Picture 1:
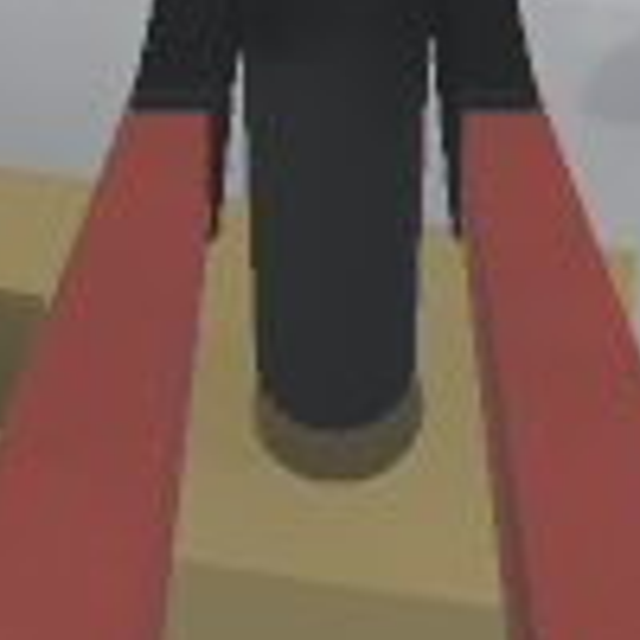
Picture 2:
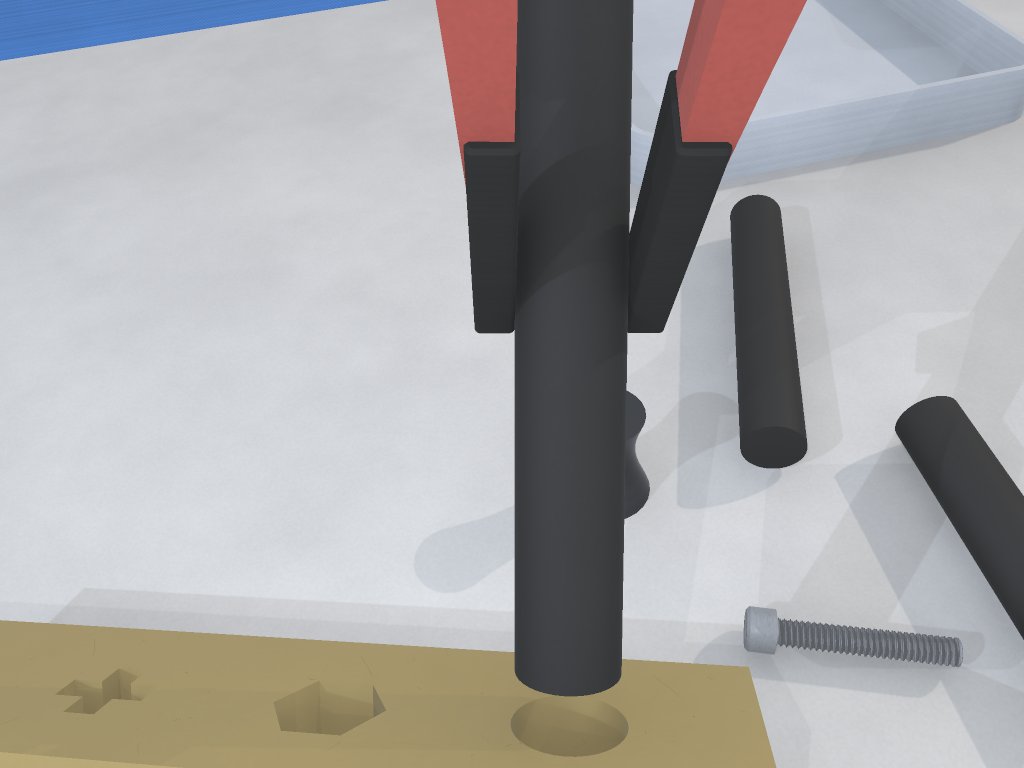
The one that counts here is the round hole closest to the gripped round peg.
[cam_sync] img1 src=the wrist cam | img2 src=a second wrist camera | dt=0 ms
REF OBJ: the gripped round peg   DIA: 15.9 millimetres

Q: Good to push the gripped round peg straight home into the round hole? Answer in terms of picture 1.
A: Yes. It's lined up and straight, so push it straight in.
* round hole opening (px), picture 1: (337,404)
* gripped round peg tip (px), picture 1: (335,358)
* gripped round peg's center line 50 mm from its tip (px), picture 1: (335,49)
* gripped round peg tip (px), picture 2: (567,670)
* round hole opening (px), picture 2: (569,723)
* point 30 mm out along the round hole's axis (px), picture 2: (571,530)
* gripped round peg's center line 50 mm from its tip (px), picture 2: (570,334)
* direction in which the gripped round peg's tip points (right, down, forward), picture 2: [0.00, 0.99, 0.14]
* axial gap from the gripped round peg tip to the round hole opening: 8.3 mm
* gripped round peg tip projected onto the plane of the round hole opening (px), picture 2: (567,722)
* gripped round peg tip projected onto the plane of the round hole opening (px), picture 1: (335,401)
